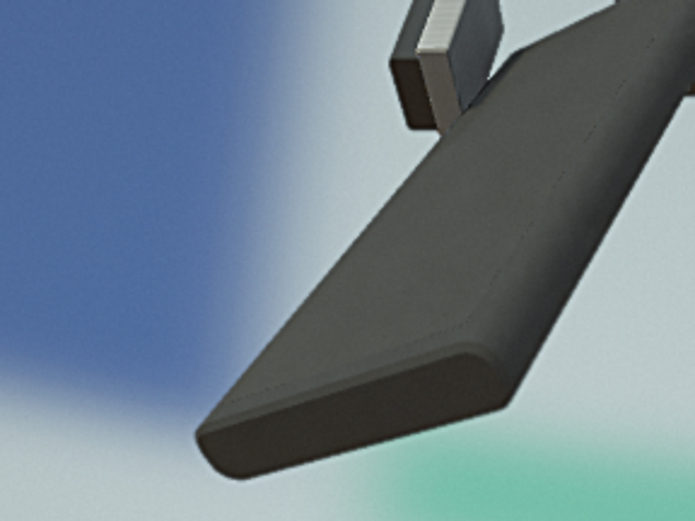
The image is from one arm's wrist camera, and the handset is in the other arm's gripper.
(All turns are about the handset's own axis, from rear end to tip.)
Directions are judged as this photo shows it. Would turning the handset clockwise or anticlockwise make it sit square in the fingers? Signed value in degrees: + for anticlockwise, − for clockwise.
-22.2
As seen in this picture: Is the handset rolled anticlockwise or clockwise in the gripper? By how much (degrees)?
anticlockwise, 22.2°
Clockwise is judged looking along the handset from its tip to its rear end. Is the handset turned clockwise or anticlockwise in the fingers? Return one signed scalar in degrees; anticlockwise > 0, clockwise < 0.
22.2
